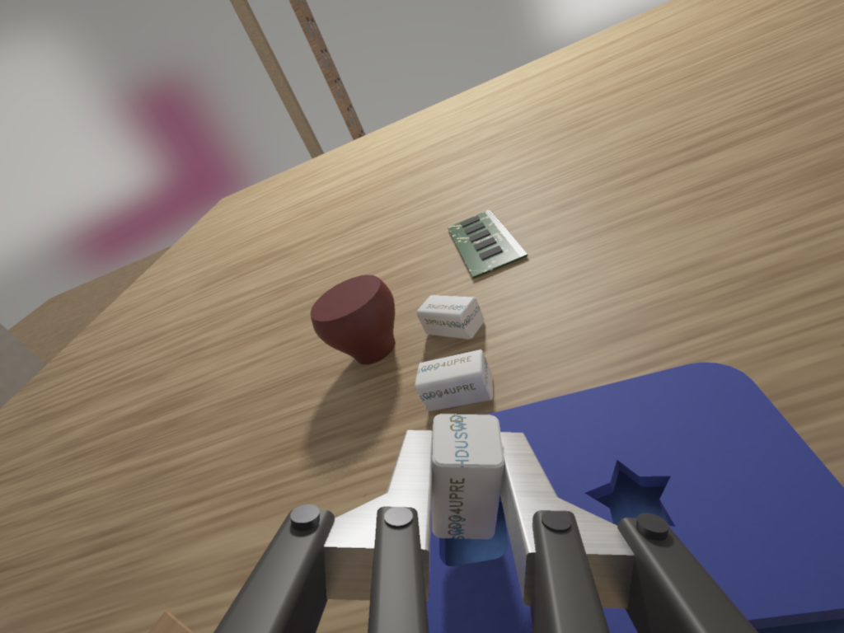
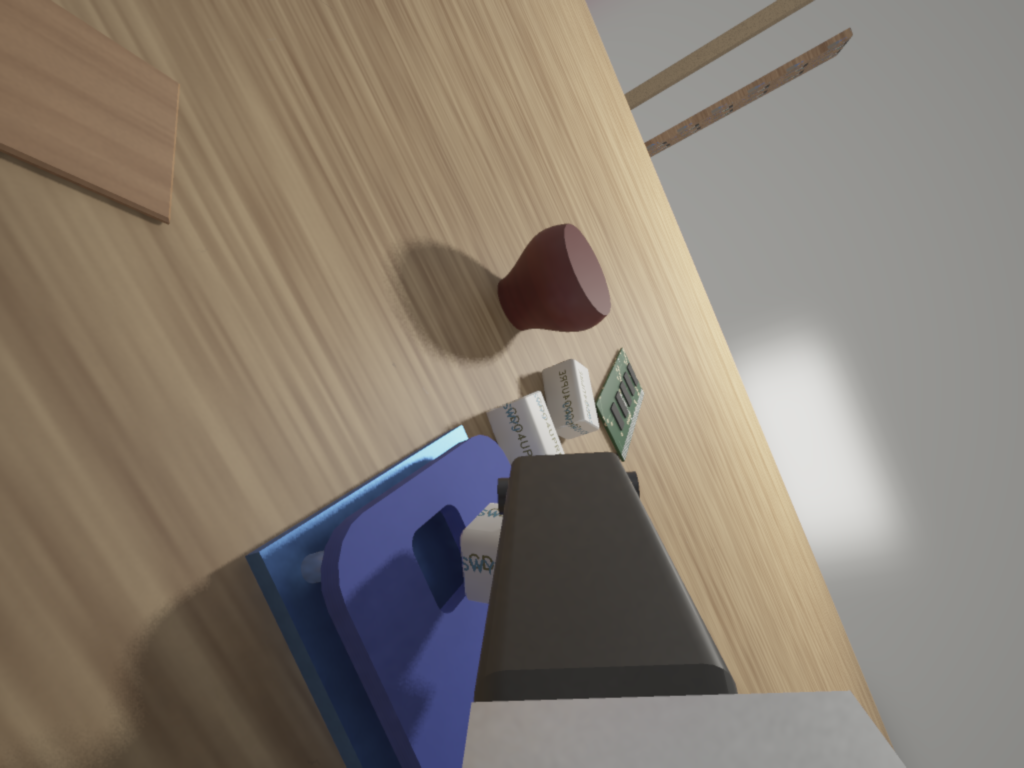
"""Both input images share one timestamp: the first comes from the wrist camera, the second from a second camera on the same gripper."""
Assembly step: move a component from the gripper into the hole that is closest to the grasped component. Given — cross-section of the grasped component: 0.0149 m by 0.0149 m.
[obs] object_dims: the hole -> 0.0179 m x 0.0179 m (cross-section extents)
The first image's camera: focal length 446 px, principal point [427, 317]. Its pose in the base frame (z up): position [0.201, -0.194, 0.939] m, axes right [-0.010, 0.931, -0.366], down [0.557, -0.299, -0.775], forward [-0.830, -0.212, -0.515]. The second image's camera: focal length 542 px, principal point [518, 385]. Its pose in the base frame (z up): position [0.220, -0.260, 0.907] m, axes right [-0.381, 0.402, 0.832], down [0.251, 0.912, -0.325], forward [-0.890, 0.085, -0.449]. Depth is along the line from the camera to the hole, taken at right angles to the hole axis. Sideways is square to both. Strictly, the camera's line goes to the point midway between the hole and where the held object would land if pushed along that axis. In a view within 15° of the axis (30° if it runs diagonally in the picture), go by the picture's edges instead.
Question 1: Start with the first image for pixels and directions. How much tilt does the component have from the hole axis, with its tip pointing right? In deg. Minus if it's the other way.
-19.7
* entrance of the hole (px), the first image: [471, 527]
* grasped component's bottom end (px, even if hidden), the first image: [462, 511]
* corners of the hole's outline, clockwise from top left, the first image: [439, 502], [501, 489], [509, 556], [439, 568]
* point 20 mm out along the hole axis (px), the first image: [445, 482]
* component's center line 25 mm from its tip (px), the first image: [466, 442]
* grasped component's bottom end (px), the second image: [478, 549]
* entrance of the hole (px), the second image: [449, 556]
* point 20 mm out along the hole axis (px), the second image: [531, 536]
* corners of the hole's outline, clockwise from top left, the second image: [406, 538], [453, 498], [485, 571], [444, 621]
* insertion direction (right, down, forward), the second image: [-0.83, 0.33, 0.45]
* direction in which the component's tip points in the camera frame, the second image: [-0.93, -0.02, 0.37]
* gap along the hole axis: 0.0076 m
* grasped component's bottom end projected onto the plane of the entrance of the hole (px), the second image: [449, 556]
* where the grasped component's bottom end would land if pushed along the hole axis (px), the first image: [472, 527]
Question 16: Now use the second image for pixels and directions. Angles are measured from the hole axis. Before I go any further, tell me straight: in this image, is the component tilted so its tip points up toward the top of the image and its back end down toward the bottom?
Yes
